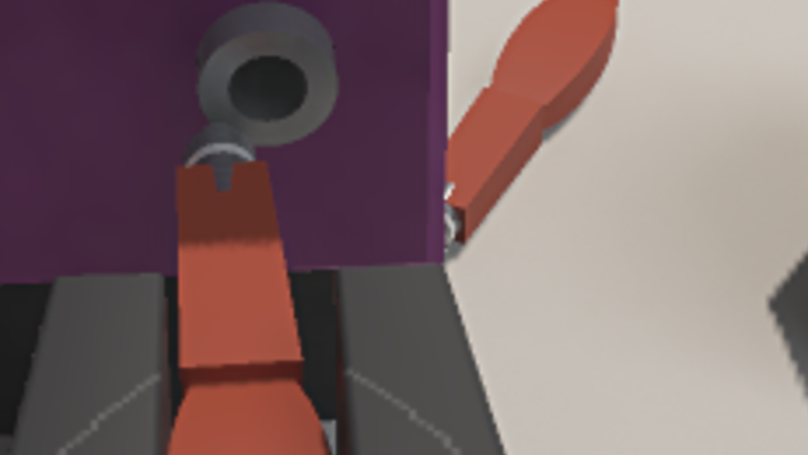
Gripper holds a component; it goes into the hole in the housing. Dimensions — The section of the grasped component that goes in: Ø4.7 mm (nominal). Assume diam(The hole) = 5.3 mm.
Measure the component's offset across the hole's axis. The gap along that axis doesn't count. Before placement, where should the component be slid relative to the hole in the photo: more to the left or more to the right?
It should be slid more to the right.

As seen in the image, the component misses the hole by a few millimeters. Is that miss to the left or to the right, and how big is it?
To the left, 3.6 mm

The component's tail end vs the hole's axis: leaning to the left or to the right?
Right

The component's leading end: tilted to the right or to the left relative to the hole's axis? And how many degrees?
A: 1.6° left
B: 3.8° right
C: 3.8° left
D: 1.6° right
A

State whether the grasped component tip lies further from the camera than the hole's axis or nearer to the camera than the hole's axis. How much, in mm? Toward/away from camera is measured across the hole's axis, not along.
Further, 3.2 mm

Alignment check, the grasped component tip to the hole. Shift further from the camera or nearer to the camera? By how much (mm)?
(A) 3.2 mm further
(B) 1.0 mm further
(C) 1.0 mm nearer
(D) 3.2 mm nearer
D
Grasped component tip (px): (217, 139)
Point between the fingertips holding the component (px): (252, 390)
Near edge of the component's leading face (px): (216, 122)
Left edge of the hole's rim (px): (228, 91)
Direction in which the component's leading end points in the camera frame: [-0.07, -0.43, 0.90]
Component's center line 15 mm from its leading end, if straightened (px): (224, 289)
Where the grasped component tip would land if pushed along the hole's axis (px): (217, 131)
